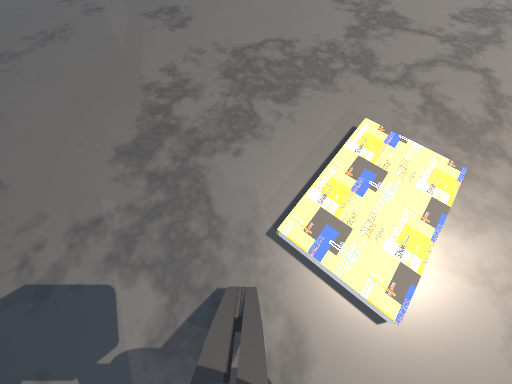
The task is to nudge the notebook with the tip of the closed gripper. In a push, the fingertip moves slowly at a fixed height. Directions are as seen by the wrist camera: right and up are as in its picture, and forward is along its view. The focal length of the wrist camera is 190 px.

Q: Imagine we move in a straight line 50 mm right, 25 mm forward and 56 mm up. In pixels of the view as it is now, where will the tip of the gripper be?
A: (312, 200)

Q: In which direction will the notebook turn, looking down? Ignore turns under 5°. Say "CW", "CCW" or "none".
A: CW
